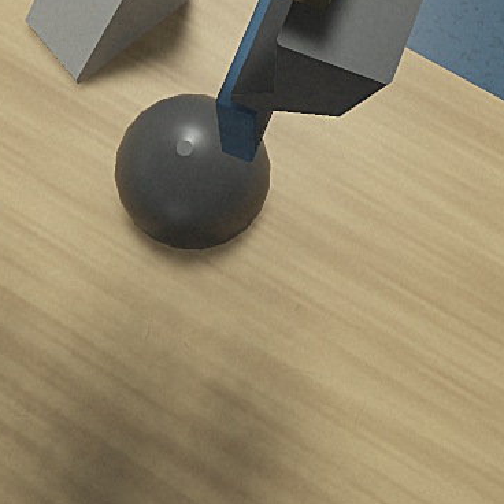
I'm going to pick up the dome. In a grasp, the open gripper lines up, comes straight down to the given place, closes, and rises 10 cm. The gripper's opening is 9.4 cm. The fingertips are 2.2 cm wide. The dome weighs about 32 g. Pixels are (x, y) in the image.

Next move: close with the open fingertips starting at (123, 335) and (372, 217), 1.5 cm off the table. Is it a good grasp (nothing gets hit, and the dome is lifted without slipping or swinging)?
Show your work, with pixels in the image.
Way in: clear.
Between the pads: nothing. They close 1.0 cm to the side of it.
Answer: No.
